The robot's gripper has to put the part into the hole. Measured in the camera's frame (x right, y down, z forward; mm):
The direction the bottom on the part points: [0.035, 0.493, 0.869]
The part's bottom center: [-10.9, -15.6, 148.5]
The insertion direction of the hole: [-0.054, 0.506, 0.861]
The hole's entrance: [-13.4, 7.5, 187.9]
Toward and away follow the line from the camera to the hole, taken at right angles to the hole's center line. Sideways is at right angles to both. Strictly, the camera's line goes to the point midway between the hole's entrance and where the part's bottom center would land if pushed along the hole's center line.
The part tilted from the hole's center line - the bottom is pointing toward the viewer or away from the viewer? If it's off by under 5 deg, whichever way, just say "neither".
neither
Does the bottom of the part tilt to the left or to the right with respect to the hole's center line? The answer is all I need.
right
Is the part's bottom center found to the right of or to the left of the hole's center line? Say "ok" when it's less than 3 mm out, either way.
ok
